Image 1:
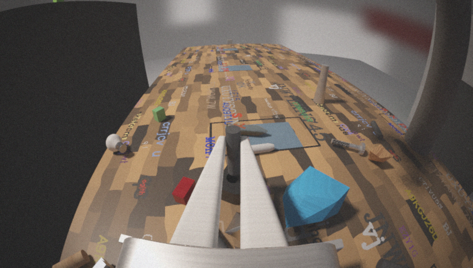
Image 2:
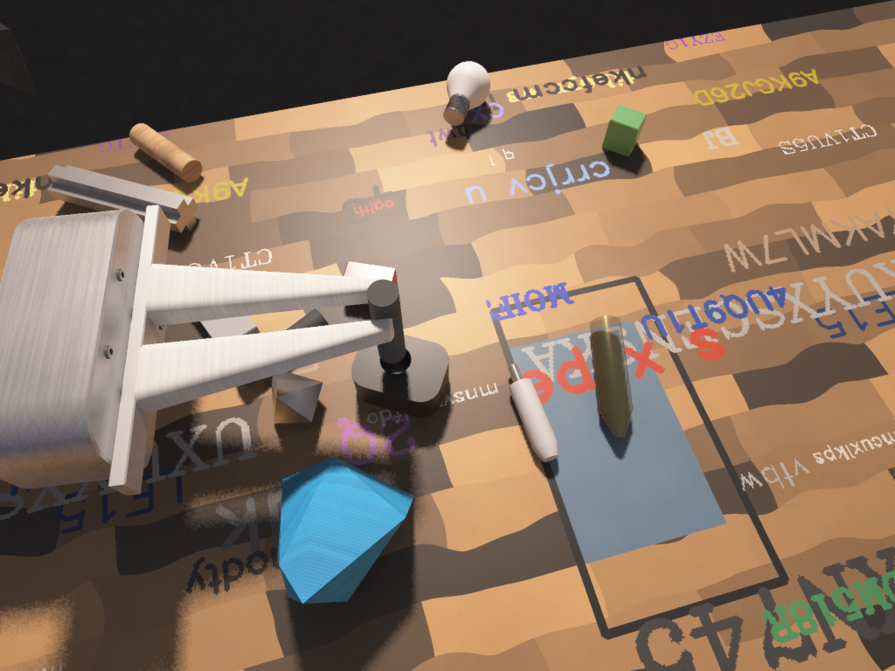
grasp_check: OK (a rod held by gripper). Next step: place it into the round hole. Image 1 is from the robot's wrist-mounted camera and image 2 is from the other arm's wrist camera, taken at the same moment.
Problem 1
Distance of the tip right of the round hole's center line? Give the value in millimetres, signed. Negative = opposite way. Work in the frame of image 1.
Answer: 1
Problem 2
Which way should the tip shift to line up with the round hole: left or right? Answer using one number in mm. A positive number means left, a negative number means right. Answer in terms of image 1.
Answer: 1
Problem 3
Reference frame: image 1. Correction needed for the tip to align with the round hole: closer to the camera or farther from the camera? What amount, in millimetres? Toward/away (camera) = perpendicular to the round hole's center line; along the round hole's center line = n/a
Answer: 1 mm farther
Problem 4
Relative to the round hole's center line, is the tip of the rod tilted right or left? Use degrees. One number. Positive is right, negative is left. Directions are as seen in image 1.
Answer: 0
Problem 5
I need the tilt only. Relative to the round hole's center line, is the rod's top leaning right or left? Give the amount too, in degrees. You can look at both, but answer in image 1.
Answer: 0°
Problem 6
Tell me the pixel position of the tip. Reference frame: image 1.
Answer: (234,171)
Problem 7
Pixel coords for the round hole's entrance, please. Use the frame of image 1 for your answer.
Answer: (233,177)
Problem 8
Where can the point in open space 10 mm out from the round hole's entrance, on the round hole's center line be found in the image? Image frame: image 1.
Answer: (233,171)
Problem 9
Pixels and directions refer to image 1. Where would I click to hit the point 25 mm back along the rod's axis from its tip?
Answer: (233,152)
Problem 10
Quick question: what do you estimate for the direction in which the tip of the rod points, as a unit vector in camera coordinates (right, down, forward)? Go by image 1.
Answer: [0.01, 0.80, 0.60]
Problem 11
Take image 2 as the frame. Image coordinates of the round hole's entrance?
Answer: (395,359)
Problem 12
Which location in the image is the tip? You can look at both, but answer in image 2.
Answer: (392,351)
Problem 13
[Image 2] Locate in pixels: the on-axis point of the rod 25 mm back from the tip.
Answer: (388,325)
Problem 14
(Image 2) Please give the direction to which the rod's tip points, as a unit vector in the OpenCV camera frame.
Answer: [-0.01, 0.48, 0.88]
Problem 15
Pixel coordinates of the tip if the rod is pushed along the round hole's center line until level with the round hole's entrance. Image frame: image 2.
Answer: (394,361)
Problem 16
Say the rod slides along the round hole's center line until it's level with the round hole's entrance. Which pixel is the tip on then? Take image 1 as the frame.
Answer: (234,178)
